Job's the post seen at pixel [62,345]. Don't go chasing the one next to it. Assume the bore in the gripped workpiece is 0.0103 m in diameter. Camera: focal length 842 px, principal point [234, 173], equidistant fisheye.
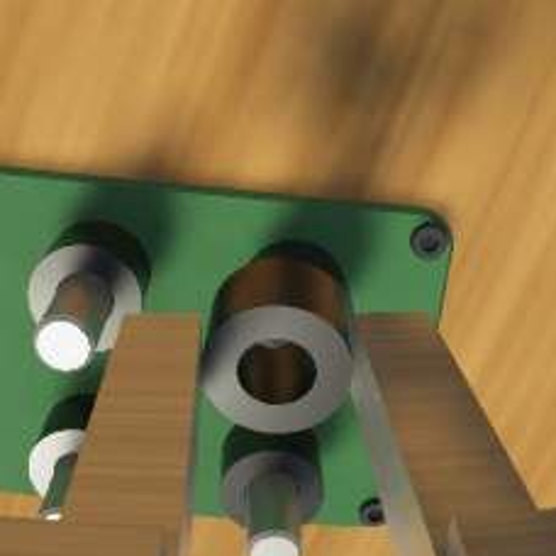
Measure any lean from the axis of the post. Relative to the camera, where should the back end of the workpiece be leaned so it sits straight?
Toward the camera

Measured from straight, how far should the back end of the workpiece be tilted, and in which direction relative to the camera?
6°, toward the camera

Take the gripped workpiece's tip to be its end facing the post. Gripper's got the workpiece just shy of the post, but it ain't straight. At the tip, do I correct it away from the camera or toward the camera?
Away

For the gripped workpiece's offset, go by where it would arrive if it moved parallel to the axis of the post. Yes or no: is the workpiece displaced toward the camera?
Yes

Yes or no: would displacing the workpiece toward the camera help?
No

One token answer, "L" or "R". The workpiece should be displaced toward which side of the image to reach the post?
L
